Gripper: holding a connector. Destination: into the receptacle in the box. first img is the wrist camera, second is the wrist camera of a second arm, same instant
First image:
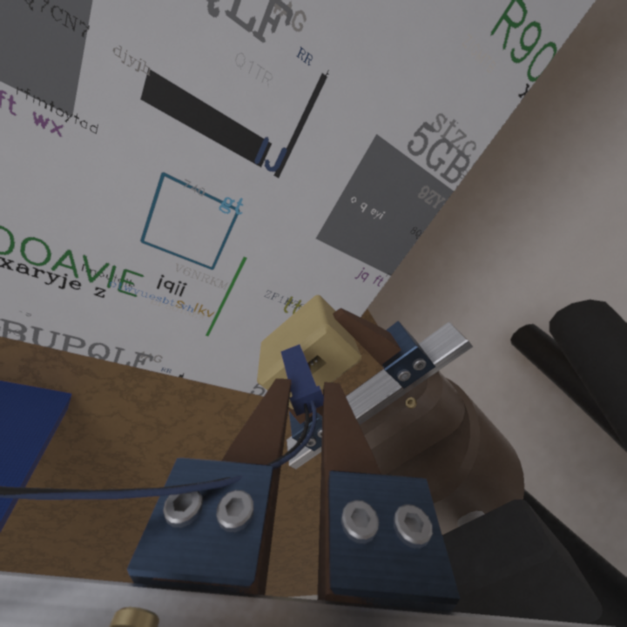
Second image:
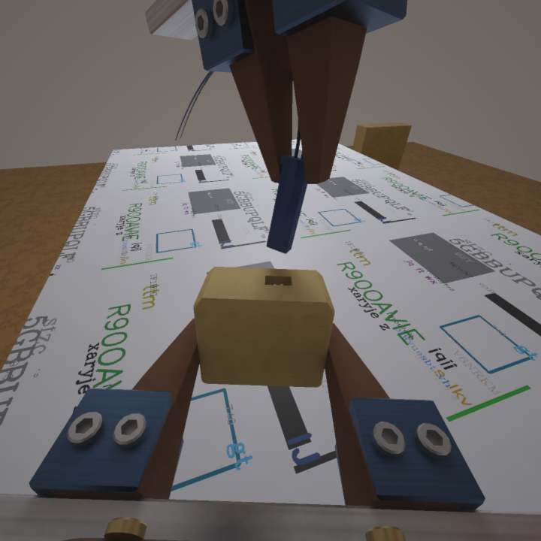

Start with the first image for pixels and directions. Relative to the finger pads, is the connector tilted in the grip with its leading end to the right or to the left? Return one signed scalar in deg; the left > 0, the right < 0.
14

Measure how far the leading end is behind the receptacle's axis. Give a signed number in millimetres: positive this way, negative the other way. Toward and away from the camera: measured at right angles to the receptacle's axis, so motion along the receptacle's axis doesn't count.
-9.9

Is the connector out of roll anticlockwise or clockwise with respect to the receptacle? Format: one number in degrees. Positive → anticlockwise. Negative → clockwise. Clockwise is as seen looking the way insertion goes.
-25

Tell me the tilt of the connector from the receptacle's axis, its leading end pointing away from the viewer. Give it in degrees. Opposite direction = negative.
4

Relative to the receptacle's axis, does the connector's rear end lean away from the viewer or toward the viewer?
Toward

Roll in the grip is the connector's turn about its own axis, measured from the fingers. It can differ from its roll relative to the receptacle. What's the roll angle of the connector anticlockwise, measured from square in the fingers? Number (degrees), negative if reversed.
22

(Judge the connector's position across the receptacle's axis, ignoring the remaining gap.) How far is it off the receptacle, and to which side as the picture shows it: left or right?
7.4 mm to the left

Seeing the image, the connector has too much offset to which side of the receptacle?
The left

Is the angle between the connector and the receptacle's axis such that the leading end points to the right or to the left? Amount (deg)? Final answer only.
Left, 8°

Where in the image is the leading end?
(292, 352)

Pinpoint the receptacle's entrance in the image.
(314, 365)

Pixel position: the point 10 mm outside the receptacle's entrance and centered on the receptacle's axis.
(317, 382)

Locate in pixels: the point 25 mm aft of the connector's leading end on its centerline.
(306, 397)

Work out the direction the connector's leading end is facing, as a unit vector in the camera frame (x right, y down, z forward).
[-0.21, -0.36, 0.91]

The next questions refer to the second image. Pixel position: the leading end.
(278, 248)

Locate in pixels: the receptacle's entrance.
(278, 280)

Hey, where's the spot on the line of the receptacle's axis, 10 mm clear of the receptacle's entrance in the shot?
(280, 248)

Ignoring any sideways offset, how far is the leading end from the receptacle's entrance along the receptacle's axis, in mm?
4.8 mm

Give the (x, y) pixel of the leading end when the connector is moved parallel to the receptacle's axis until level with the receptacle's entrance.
(277, 261)

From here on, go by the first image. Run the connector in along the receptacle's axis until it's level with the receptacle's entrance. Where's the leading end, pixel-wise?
(291, 345)

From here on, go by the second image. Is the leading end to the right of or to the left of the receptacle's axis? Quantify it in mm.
Left, 0.6 mm

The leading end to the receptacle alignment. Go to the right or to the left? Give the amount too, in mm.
Right, 0.6 mm
